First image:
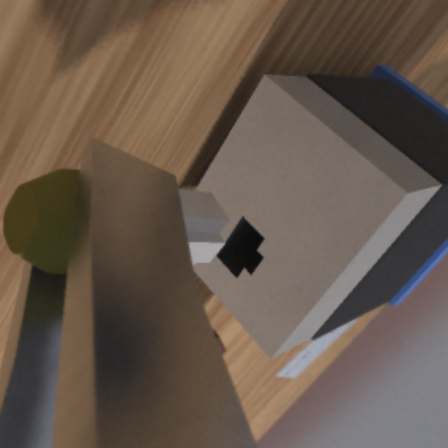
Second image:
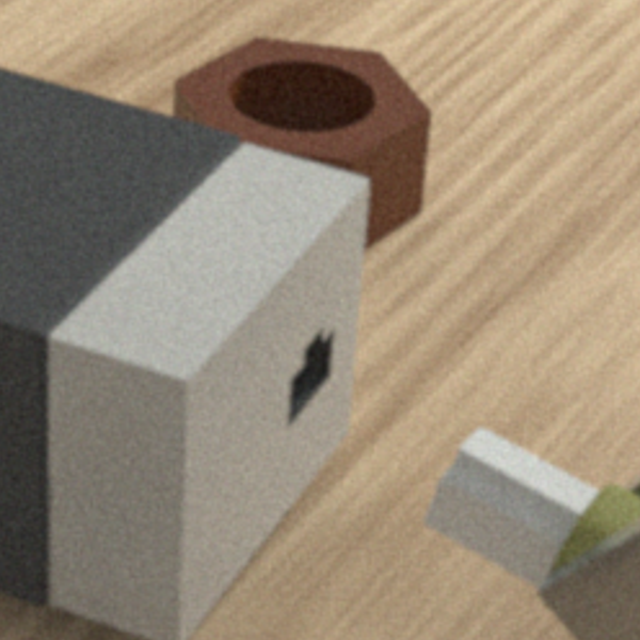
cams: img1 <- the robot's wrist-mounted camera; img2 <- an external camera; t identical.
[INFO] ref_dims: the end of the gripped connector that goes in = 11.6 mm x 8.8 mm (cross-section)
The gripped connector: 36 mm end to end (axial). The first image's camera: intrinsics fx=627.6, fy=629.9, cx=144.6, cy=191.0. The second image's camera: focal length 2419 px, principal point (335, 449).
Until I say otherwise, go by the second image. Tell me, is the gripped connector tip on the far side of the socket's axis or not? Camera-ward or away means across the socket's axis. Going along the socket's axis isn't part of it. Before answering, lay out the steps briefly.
The second image: tip at (453, 475), socket at (311, 378)
The first image: tip at (203, 229), socket at (239, 247)
Let g be the gap along the axis, d the offset away from the second image's camera, and s the offset downward in the second image
s ≈ 5.5 mm
In the second image it looks 18.0 mm out along the axis: 0.95 g + 0.31 d = 18.0
In the first image it looks 5.2 mm out along the axis: 0.61 g + 0.79 d - 0.06 s = 5.2
Solving: g = 22.3 mm, d = -10.2 mm
Final answer: no

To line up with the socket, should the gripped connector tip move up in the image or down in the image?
up

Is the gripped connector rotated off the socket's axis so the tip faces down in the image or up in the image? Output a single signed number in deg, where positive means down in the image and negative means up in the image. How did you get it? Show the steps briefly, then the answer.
Tip at (453, 475)
10 mm back along its center line: (533, 519)
If it were straight, that would be at (539, 503)
The difference has a component of 17.5 px down in the image
At about 9.3 px/mm, that's 17.5 / 9.3 = 1.9 mm
Its back end leans asin(1.9 / 10) = 11° that way, so its tip points up in the image
Final answer: -11

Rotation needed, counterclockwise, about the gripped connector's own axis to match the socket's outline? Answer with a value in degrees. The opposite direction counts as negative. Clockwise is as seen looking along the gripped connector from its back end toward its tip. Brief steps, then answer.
Across its tip, its midline runs from (442, 505) to (465, 444)
Matched to the socket, that would run from (443, 504) to (464, 446)
So it's rolled about 4° clockwise
Final answer: +4
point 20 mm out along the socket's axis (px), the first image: (176, 264)
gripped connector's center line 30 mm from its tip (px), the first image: (58, 221)
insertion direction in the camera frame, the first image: [0.70, -0.10, 0.71]
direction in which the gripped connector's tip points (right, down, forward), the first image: [0.77, 0.08, 0.64]
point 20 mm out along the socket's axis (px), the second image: (471, 428)
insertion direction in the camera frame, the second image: [-0.91, -0.30, 0.29]
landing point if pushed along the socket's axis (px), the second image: (268, 415)
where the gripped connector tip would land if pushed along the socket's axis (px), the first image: (273, 213)

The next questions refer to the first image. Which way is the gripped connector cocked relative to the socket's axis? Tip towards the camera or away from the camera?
towards
